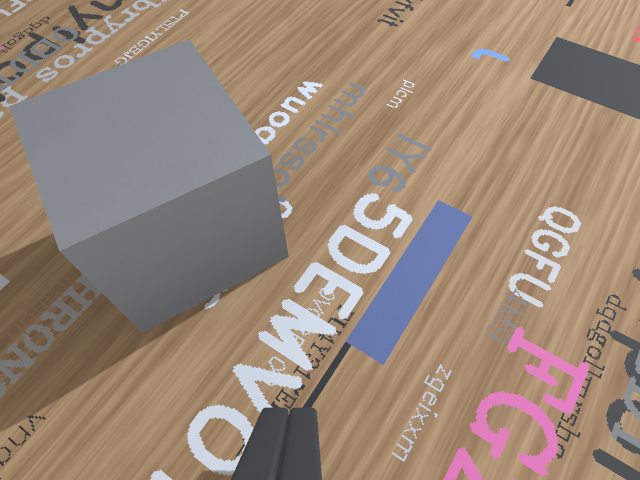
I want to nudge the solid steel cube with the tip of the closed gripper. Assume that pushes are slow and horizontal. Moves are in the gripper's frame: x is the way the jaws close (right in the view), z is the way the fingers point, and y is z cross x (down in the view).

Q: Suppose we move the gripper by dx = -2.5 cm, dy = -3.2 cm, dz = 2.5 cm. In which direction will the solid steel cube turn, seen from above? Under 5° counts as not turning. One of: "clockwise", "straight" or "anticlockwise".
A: straight

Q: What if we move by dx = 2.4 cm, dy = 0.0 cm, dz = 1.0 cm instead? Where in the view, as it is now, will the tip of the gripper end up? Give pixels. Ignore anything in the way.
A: (391, 408)
